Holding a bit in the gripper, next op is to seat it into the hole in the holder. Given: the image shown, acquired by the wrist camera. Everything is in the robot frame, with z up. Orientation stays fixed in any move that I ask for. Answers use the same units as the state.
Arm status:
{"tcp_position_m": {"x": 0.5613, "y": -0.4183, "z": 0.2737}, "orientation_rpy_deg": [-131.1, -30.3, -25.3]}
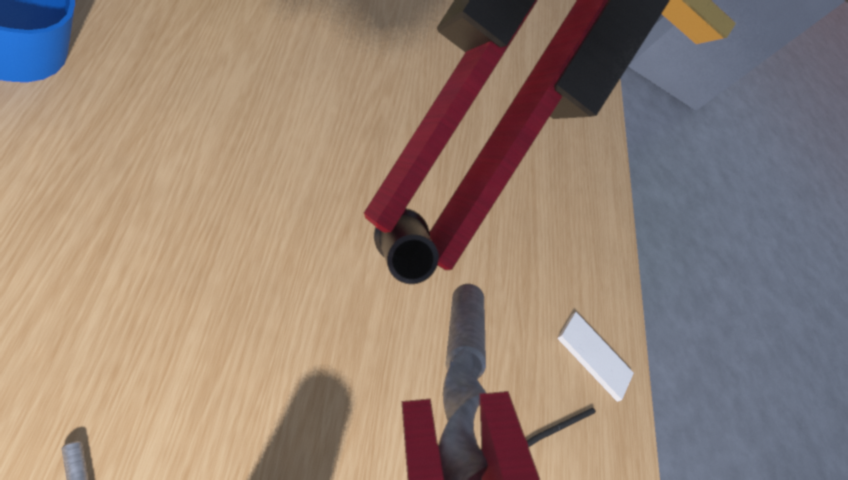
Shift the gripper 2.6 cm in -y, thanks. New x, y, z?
{"x": 0.5613, "y": -0.4443, "z": 0.2737}
